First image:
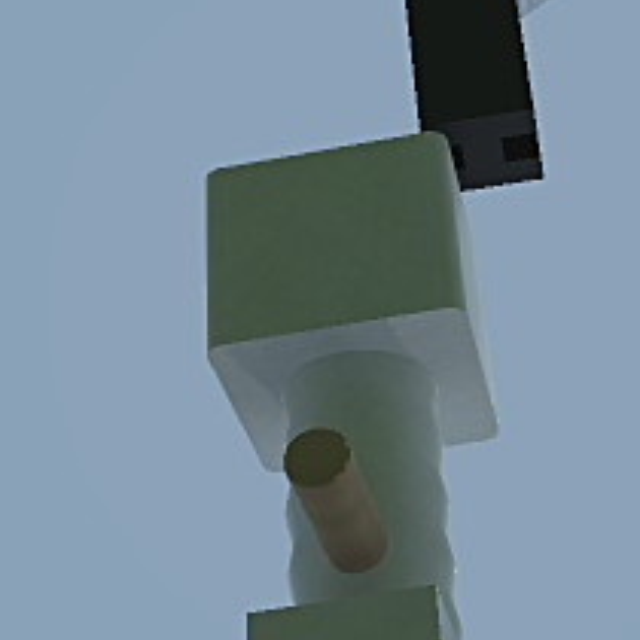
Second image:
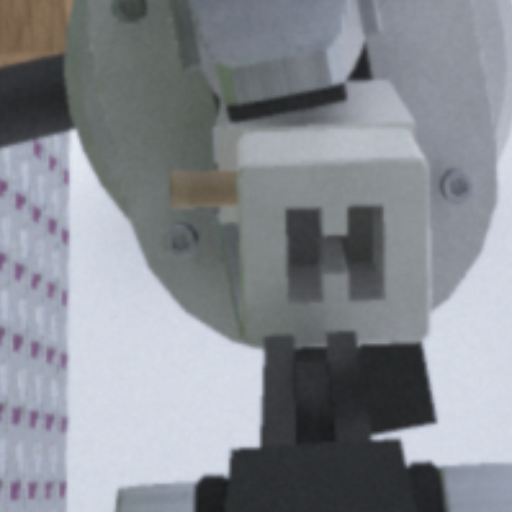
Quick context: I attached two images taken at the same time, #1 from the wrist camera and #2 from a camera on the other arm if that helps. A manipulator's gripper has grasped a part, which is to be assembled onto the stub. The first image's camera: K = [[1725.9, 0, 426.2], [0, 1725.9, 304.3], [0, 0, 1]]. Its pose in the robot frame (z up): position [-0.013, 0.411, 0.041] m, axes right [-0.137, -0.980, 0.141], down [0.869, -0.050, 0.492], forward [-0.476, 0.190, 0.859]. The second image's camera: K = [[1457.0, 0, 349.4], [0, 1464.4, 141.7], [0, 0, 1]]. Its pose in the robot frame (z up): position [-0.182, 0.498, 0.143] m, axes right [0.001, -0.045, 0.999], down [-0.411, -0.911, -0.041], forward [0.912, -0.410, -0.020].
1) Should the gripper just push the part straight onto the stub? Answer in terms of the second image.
Not yet. Shift the part 3 mm left and 10 mm to the far side. Then slide it straight on.

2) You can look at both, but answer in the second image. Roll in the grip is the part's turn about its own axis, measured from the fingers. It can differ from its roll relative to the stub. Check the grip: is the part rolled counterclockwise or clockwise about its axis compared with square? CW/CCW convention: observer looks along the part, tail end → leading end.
counterclockwise
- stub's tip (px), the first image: [483, 153]
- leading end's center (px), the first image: [347, 221]
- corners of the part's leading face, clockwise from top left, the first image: [200, 168], [444, 125], [480, 268], [262, 305]
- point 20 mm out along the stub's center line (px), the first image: [518, 408]
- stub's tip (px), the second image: [312, 376]
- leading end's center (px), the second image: [335, 254]
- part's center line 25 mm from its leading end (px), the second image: [321, 189]
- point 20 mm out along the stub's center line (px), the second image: [308, 306]
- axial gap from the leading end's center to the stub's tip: 2 mm
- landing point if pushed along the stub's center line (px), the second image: [336, 260]
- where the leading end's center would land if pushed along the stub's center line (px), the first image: [345, 198]
